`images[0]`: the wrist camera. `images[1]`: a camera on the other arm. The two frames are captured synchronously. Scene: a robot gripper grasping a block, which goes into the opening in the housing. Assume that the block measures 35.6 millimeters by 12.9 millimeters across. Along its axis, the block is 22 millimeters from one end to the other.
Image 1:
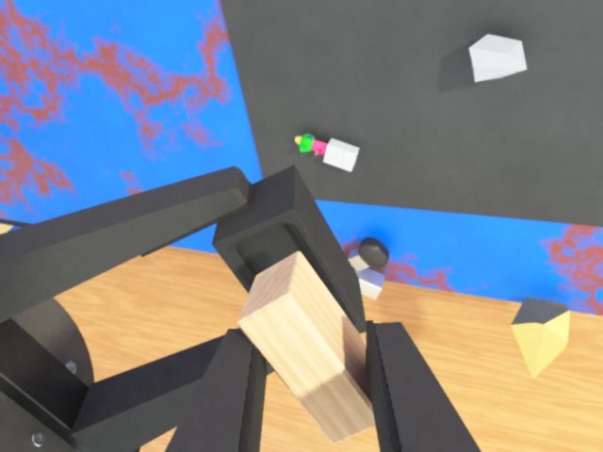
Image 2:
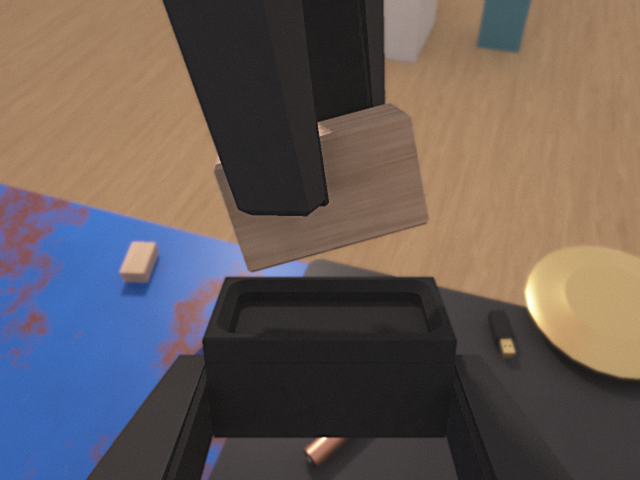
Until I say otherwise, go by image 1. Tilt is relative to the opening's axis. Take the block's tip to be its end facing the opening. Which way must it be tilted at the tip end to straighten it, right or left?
left
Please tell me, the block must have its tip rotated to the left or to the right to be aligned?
To the left.
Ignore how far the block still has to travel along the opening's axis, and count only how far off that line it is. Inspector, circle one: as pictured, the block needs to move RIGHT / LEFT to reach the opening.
Left
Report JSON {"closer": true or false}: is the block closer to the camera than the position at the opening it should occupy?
{"closer": true}
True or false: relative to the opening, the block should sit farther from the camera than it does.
True
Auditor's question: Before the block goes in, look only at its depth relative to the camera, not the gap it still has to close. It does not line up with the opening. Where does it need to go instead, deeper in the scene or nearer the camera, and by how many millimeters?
Deeper in the scene, 1.5 mm
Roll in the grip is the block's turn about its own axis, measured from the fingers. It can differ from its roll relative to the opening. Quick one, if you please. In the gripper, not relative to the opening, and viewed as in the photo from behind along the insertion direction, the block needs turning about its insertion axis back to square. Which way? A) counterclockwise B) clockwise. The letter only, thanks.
B
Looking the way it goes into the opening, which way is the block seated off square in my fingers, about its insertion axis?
Counterclockwise
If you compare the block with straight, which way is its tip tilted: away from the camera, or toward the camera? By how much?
Away from the camera, 12 degrees
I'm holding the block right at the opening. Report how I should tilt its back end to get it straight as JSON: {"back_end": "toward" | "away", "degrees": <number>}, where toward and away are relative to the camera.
{"back_end": "away", "degrees": 12}
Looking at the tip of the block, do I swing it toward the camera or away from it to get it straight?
Toward
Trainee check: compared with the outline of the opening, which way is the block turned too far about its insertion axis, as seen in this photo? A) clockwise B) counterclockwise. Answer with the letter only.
B
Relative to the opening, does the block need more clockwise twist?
Yes.
